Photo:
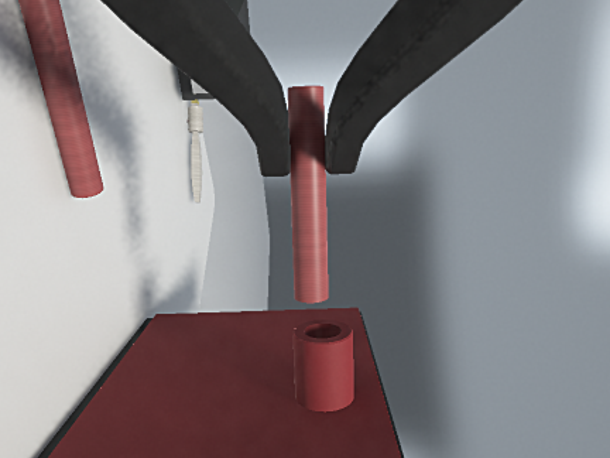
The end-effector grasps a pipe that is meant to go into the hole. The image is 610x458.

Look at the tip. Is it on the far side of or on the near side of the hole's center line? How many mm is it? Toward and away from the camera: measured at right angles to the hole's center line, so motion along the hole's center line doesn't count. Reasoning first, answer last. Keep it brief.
Tip at (311, 297), hole at (322, 330)
Gap along the axis ≈ 10.6 mm
Pushed straight in, it lands at (312, 335)
Its miss has a component of 4.3 px to the near side
Scale that way ≈ 1.52 px/mm
Offset = 4.3 / 1.52 = 2.8 mm
Final answer: near side, 2.8 mm

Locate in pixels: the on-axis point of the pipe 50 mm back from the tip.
(306, 100)

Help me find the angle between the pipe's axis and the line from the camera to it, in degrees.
71°

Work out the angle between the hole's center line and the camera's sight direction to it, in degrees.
67°

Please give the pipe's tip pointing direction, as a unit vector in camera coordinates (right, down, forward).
[0.03, 0.98, 0.18]

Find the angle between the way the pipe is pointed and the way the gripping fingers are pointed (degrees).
63°
